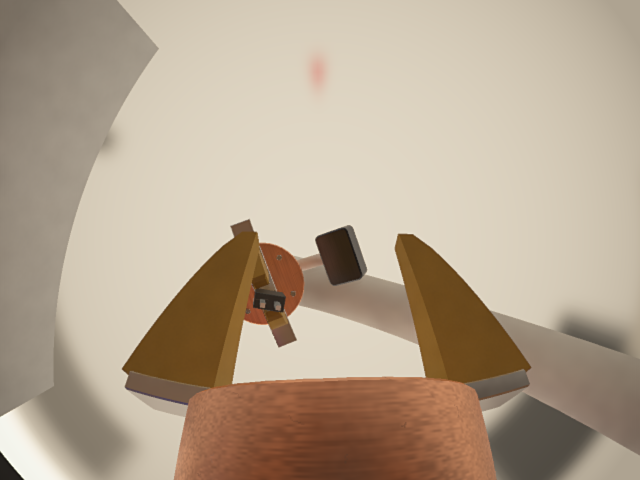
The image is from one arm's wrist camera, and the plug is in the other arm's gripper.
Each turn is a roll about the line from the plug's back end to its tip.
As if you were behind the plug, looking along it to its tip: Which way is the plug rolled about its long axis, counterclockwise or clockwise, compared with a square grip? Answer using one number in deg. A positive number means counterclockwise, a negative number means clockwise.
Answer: 31

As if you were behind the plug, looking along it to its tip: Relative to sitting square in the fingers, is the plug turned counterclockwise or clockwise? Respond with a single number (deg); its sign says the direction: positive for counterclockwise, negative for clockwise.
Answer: 31
